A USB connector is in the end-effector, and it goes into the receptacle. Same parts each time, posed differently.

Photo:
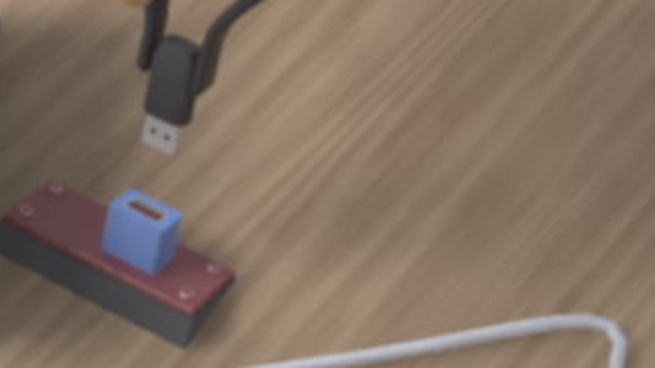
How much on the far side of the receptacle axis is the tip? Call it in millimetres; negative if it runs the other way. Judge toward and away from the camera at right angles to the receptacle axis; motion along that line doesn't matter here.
0.0

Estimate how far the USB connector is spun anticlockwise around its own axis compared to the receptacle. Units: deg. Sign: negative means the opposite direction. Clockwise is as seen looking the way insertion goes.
0

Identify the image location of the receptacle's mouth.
(146, 209)

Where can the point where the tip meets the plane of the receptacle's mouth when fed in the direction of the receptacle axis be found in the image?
(147, 210)

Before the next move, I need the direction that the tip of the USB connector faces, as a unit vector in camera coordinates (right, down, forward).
[-0.22, 0.84, 0.50]

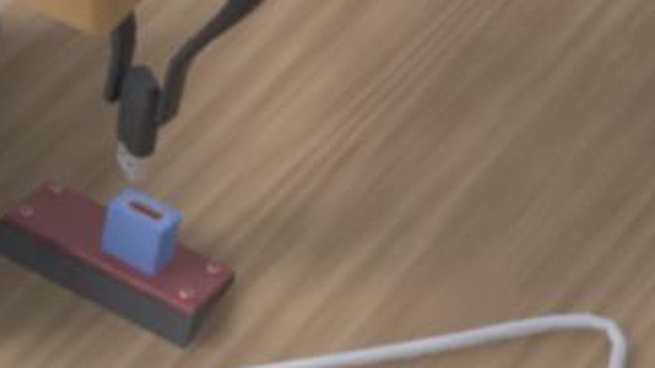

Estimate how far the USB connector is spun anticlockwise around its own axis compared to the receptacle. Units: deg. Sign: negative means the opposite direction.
-32

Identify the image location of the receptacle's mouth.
(146, 209)

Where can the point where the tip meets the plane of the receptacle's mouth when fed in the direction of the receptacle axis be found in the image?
(124, 205)

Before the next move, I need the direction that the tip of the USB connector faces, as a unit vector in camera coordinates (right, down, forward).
[-0.17, 0.77, 0.61]

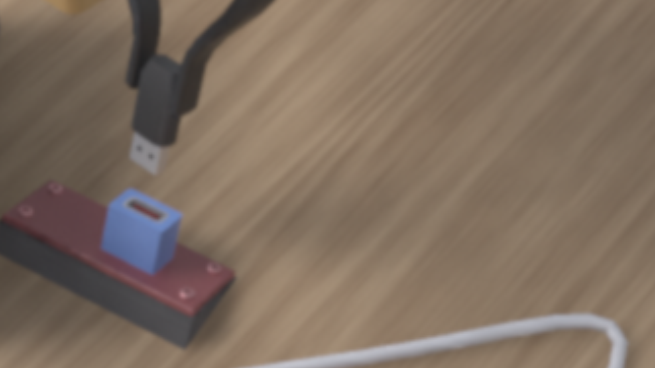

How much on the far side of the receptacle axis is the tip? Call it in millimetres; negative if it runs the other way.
3.4

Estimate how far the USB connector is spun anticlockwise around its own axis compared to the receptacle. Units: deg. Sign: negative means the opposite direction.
-12

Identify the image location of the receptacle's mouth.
(146, 209)

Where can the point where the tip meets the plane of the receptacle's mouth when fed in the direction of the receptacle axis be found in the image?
(139, 202)

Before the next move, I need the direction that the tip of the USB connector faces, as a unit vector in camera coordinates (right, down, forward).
[-0.22, 0.84, 0.50]

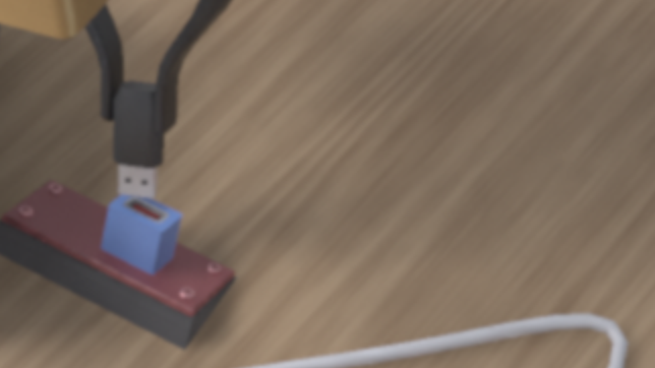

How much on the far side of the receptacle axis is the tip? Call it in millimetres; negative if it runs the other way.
2.7

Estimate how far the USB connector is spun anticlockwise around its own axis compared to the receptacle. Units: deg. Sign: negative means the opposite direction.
17

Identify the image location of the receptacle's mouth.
(146, 209)

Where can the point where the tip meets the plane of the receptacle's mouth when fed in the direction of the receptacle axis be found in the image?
(135, 202)

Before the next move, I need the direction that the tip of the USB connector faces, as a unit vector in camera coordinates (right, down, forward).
[-0.06, 0.90, 0.43]

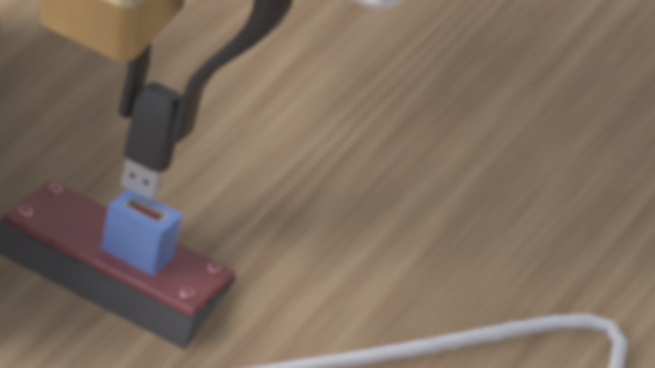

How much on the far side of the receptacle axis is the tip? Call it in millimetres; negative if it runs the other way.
6.3

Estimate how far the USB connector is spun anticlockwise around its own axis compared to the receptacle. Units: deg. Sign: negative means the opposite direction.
1

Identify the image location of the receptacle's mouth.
(146, 209)

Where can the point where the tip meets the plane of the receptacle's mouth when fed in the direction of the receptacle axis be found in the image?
(137, 197)

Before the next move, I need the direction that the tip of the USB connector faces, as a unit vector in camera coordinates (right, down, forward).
[-0.25, 0.84, 0.48]

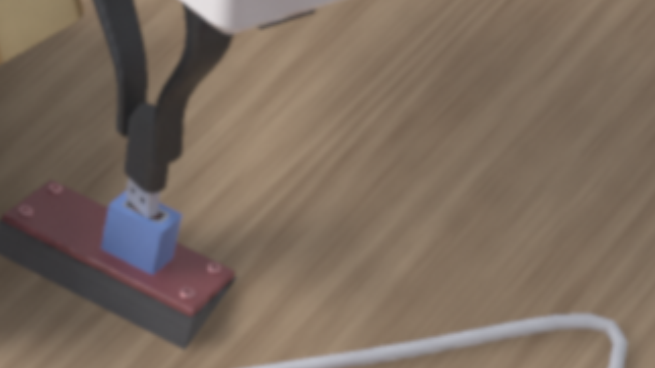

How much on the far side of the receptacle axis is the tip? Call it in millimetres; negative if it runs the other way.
0.6

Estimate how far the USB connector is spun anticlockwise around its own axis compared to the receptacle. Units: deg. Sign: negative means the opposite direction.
-21

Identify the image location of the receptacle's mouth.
(146, 209)

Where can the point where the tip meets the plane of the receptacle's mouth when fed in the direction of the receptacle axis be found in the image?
(141, 207)

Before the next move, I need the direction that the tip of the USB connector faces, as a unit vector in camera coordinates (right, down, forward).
[-0.15, 0.78, 0.61]
